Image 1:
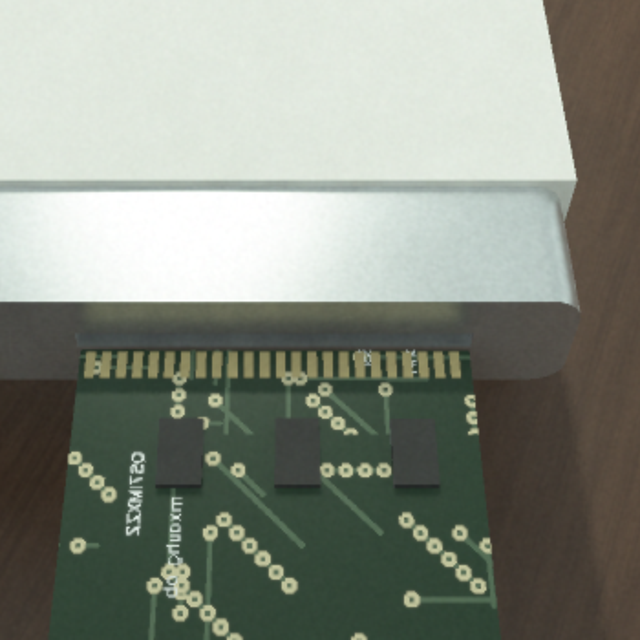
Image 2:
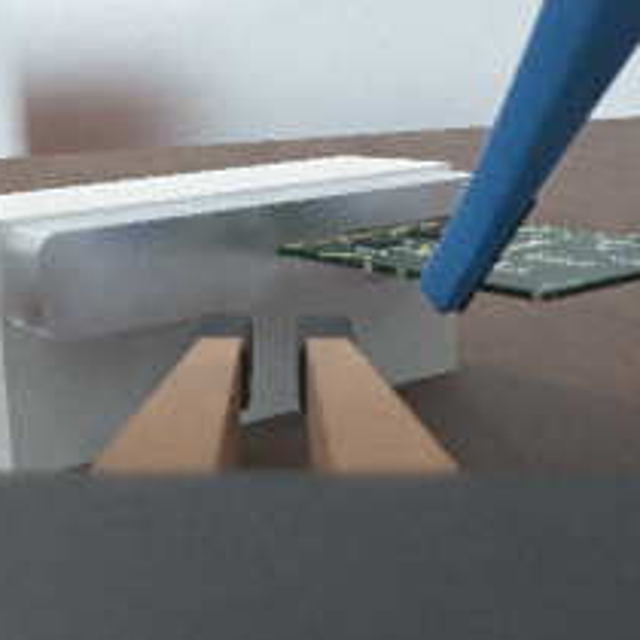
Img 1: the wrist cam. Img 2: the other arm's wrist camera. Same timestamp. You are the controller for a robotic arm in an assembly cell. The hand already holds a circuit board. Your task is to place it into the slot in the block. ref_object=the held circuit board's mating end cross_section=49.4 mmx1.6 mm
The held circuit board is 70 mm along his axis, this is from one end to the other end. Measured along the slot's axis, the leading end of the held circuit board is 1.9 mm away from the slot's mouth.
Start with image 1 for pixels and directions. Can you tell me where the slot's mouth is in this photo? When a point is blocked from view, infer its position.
[274, 340]

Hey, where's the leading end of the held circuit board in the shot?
[275, 352]

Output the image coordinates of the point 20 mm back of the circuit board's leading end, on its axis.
[274, 503]

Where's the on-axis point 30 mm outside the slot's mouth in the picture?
[274, 574]

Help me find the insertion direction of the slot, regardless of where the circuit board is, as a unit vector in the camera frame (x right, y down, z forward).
[0.00, -0.76, 0.65]

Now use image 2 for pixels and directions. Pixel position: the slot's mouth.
[369, 235]

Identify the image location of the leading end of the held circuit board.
[375, 234]

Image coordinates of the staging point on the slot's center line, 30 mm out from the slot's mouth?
[468, 249]

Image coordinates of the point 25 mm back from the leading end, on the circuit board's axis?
[457, 246]

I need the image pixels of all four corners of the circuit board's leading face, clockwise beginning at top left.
[280, 246], [460, 217], [460, 224], [280, 254]

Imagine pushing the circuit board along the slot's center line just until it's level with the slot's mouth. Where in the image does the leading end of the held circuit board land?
[369, 234]

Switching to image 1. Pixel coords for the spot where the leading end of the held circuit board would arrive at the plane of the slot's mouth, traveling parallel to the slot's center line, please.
[275, 339]

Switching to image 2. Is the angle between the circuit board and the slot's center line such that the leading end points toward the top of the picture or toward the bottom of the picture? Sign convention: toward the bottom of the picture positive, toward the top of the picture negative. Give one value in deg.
0
